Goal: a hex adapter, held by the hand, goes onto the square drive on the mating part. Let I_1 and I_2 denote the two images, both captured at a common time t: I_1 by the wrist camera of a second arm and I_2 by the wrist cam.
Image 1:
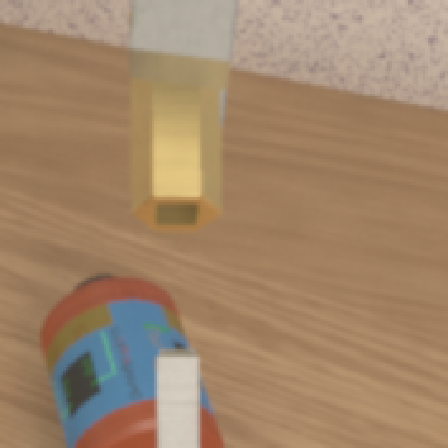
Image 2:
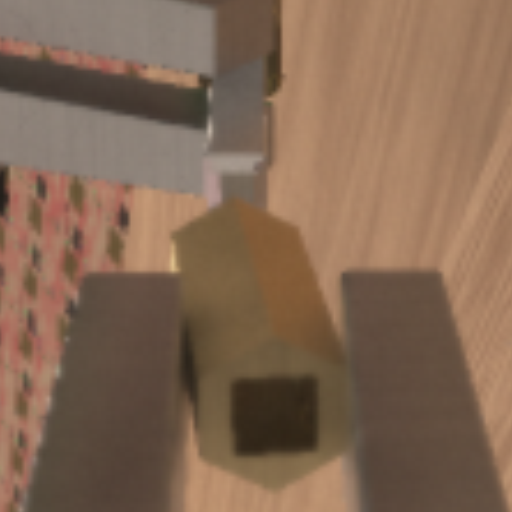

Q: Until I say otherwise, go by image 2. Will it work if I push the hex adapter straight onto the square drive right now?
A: Not yet. Swing the hex adapter's tail end 6.3° left, pivoting on its leading end. Then push it straight on.
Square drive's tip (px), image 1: (177, 351)
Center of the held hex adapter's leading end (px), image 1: (176, 214)
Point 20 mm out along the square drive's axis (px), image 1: (176, 215)
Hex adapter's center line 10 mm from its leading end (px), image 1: (175, 149)
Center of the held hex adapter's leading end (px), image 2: (234, 264)
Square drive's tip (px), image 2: (236, 188)
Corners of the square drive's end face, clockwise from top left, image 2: (210, 164), (261, 164), (262, 212), (212, 212)
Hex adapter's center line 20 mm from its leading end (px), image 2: (258, 354)
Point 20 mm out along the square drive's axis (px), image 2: (234, 262)
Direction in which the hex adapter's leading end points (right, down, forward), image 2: [-0.14, -0.44, 0.89]
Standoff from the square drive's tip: 20.1 mm
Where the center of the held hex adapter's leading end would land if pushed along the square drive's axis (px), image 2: (236, 189)
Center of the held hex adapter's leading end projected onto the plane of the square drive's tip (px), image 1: (178, 351)

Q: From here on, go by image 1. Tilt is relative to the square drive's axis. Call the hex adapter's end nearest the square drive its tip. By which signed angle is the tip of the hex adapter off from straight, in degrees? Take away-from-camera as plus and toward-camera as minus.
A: -6.3°

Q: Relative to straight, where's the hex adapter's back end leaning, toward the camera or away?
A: It's leaning away from the camera.

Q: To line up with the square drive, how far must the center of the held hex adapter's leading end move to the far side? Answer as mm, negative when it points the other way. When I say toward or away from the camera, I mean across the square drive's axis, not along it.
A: 0.0
